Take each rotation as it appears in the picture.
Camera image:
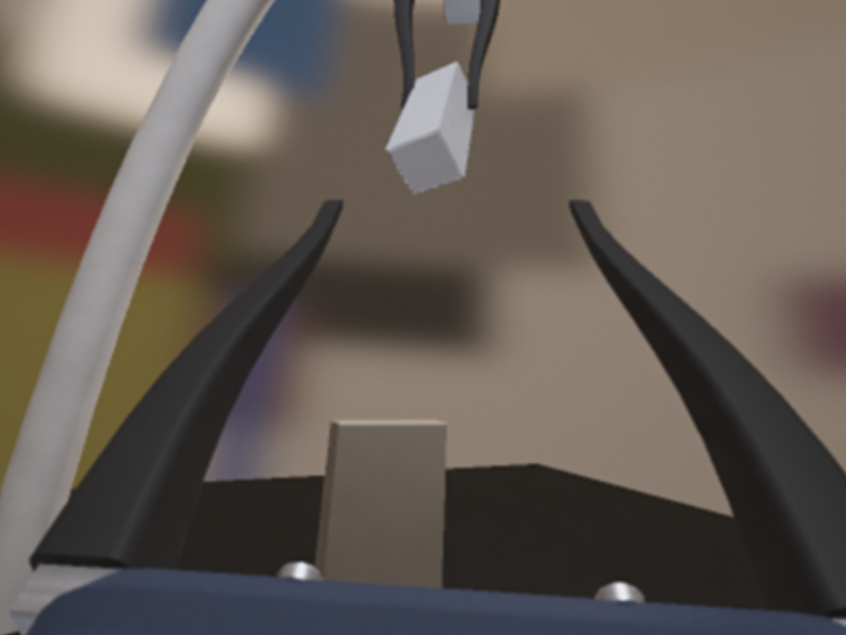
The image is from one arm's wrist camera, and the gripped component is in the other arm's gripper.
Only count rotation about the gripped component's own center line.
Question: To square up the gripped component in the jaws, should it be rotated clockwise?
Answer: yes
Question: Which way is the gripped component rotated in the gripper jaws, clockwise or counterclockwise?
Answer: counterclockwise
